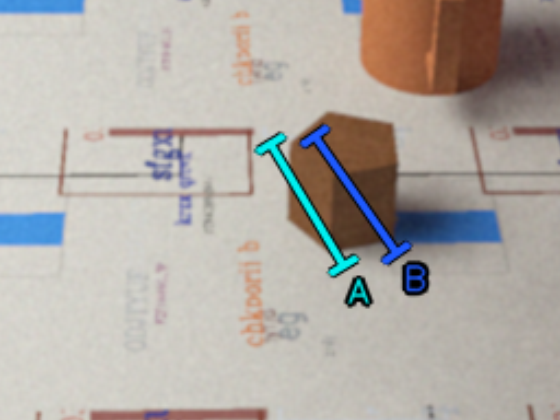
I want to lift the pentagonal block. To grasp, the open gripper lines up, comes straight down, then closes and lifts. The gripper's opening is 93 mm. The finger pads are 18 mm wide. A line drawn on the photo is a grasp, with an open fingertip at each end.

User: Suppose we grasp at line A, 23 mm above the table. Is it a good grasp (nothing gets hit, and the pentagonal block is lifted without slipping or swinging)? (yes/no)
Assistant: no
